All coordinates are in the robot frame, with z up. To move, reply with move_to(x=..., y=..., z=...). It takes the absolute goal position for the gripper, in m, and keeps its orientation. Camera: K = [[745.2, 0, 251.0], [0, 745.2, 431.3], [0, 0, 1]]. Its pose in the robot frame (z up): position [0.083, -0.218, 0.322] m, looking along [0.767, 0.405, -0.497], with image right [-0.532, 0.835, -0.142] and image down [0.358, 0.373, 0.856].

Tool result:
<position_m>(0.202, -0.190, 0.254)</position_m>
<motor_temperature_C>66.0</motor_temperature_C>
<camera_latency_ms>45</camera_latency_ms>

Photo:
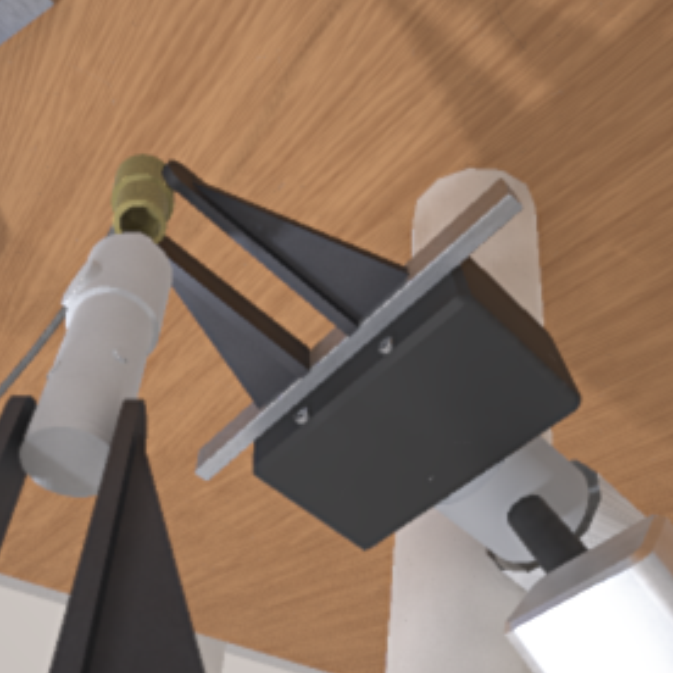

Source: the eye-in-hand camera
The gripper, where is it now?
(0.202, -0.190, 0.254)
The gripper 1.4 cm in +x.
move_to(x=0.216, y=-0.190, z=0.254)
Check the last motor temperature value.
66.0 C
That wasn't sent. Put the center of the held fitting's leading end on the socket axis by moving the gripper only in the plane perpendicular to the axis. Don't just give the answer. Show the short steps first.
Now at (0.202, -0.190, 0.254)
Move by (-0.002, -0.001, -0.001)
x: 0.202 - 0.002 = 0.200
y: -0.190 - 0.001 = -0.191
z: 0.254 - 0.001 = 0.253
=> move_to(x=0.200, y=-0.191, z=0.253)
